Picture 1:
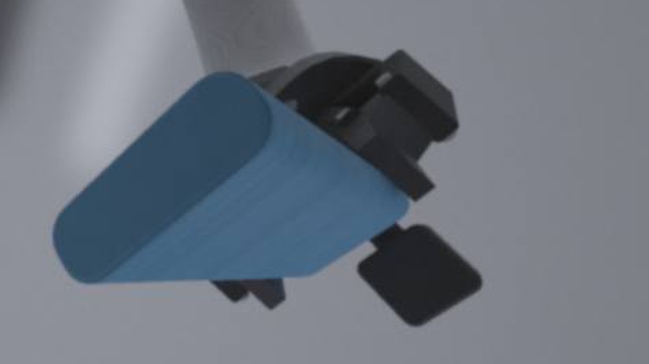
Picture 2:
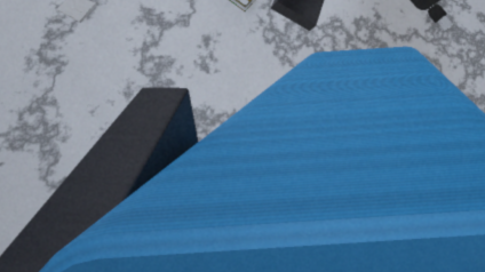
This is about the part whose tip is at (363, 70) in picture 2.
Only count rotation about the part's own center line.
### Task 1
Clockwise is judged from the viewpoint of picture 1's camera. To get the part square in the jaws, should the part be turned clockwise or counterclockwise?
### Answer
counterclockwise
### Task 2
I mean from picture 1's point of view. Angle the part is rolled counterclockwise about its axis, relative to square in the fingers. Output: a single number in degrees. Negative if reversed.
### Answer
-4
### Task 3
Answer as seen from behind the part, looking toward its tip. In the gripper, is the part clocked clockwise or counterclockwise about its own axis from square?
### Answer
counterclockwise
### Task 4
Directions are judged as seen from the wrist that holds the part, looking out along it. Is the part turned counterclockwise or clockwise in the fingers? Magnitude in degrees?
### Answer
counterclockwise, 4°
